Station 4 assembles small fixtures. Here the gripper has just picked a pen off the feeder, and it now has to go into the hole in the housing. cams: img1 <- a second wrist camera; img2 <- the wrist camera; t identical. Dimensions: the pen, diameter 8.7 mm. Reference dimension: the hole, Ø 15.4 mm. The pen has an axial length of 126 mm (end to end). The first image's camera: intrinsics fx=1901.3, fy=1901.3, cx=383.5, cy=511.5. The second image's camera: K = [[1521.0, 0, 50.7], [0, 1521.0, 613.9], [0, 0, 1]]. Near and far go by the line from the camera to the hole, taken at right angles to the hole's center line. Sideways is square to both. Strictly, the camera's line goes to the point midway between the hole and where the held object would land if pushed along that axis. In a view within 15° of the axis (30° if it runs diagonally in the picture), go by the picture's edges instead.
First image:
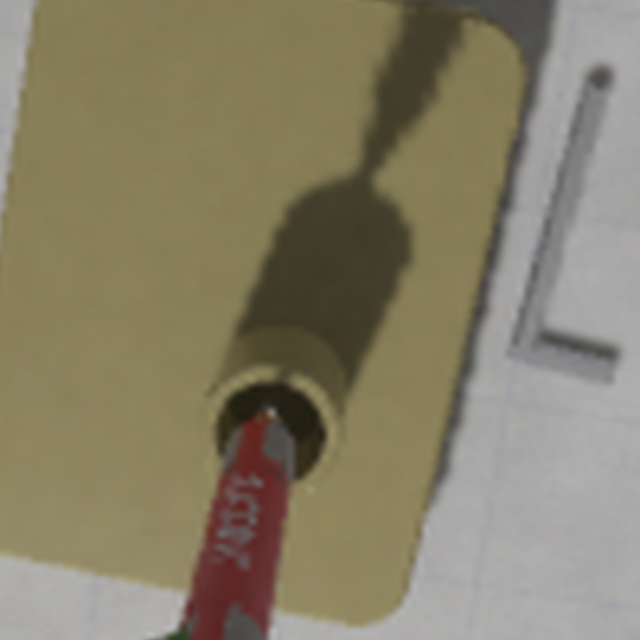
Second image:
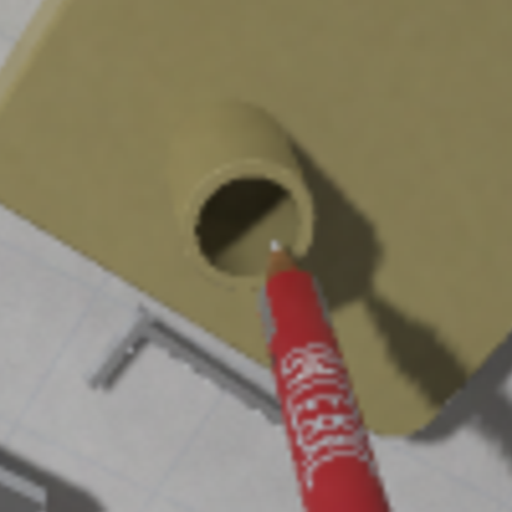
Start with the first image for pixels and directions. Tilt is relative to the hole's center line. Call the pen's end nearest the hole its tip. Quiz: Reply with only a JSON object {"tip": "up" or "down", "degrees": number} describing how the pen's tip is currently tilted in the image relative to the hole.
{"tip": "up", "degrees": 2}
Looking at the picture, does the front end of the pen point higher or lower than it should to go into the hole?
higher
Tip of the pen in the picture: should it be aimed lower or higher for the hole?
lower
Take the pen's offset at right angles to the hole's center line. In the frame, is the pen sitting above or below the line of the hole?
Above
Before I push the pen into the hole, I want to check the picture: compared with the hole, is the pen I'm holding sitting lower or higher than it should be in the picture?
higher
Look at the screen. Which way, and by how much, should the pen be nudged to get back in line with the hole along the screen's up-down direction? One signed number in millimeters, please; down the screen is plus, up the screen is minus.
+4.2 mm
